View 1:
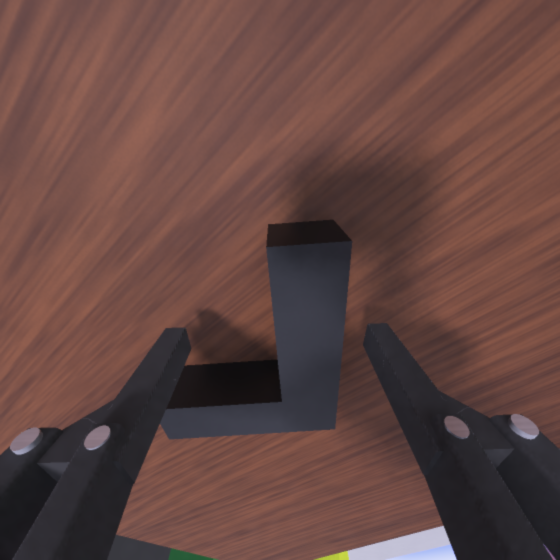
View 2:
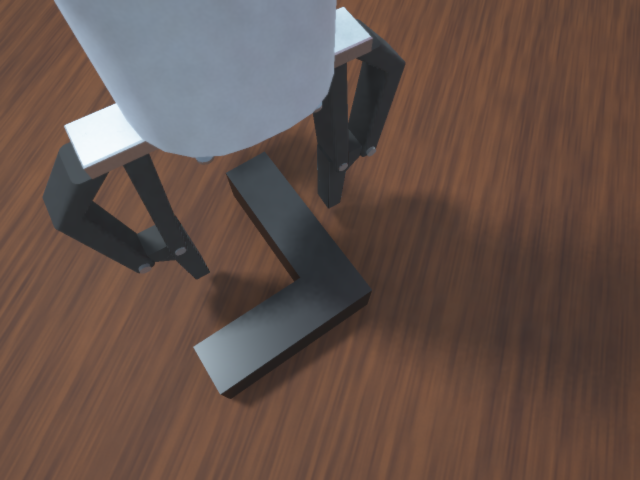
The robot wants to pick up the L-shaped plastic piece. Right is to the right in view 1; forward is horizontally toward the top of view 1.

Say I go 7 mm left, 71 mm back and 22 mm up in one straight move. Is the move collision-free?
Yes.
